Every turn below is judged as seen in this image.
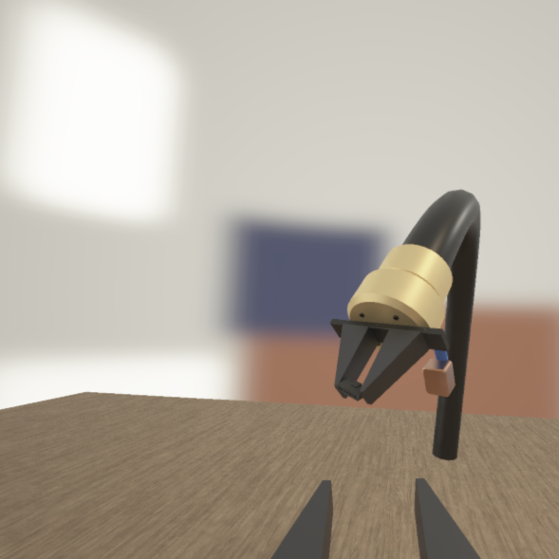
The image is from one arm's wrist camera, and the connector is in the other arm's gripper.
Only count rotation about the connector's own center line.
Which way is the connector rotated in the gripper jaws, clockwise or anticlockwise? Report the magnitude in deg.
15.5 deg clockwise
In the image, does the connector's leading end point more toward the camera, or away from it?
Toward
